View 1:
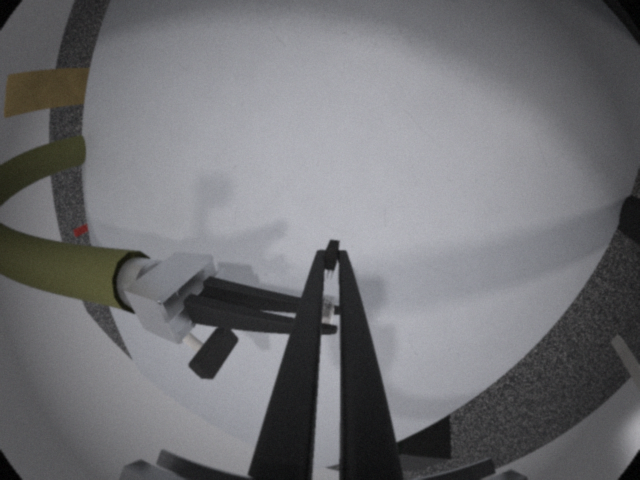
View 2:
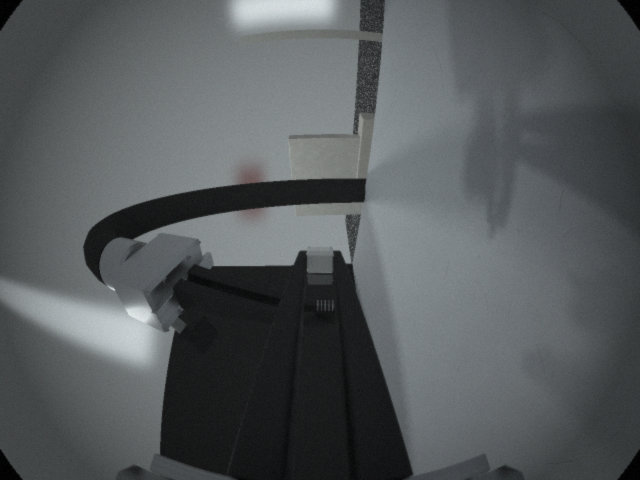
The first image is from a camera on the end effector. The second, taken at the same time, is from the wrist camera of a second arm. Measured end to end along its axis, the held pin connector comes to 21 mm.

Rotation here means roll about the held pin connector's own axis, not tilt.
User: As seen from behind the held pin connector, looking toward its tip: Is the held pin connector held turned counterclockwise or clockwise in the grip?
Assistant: clockwise
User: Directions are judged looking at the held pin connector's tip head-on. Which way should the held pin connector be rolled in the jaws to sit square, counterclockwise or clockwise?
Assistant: clockwise
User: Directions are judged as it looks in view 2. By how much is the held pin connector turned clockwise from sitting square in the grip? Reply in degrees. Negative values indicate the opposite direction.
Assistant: -10
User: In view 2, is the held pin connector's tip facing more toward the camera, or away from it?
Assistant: toward
